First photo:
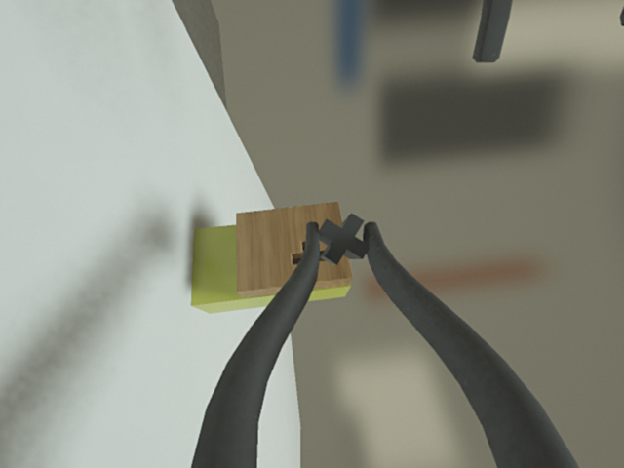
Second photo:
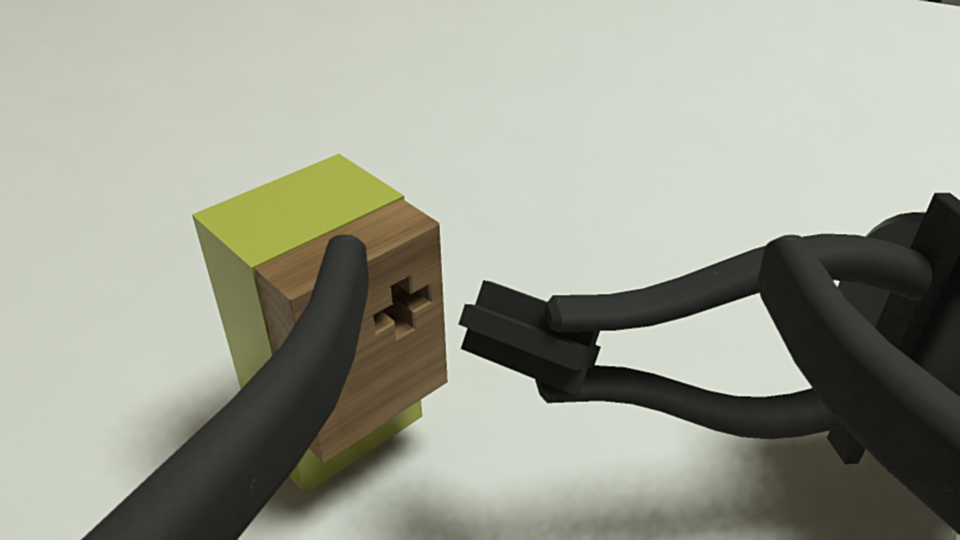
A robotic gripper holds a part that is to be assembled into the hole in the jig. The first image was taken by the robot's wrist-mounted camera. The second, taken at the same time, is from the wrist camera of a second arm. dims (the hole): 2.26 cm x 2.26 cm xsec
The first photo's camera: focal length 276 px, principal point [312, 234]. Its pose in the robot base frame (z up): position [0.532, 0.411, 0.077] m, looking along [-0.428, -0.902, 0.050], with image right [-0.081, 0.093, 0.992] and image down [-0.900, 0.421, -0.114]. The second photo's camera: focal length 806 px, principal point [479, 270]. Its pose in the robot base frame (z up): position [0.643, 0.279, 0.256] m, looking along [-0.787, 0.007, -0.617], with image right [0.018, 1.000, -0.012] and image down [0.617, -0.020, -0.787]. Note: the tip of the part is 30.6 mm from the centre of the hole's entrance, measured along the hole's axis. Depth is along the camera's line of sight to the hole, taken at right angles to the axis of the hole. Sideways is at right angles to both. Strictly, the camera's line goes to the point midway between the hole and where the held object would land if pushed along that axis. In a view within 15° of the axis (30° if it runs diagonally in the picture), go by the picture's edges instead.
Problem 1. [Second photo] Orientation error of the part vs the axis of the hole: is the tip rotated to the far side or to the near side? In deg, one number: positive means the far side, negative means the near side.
-12
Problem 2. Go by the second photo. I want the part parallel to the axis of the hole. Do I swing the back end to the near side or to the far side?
Near side
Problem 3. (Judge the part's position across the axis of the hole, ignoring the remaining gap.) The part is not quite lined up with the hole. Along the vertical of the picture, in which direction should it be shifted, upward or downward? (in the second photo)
Downward
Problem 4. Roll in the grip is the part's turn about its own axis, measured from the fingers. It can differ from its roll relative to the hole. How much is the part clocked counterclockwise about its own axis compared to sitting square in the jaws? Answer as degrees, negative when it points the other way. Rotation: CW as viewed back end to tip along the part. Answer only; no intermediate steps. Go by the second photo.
-32
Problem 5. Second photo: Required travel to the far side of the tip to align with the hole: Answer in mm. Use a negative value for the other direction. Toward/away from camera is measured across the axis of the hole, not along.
8.8
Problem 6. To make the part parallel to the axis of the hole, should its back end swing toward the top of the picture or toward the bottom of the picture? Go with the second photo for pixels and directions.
Down
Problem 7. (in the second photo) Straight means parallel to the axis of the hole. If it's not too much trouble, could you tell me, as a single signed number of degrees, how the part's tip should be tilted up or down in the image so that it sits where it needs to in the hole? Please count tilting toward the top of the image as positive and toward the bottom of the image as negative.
+14°
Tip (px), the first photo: [335, 243]
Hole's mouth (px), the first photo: [309, 256]
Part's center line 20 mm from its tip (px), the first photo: [339, 241]
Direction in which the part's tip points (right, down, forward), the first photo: [-0.02, 0.09, 1.00]
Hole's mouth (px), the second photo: [403, 308]
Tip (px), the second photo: [475, 314]
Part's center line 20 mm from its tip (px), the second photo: [535, 337]
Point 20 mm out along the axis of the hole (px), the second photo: [442, 339]
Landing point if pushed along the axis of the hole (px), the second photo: [412, 268]
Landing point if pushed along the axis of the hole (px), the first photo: [331, 261]
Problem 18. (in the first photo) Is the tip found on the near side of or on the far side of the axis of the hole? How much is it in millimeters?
1.6 mm to the near side
